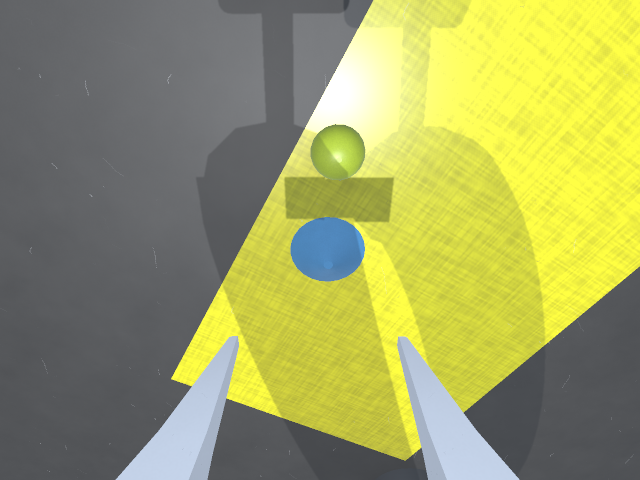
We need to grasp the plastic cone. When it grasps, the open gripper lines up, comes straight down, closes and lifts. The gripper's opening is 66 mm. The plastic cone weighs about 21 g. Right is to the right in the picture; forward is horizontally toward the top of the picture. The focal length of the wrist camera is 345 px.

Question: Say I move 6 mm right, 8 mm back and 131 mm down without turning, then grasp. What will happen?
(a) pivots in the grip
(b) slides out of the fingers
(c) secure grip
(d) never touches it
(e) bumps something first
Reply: d

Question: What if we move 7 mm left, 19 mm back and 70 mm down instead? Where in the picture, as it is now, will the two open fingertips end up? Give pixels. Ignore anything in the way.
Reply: (253, 280) and (359, 280)

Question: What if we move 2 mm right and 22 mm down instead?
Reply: (252, 305) and (392, 305)
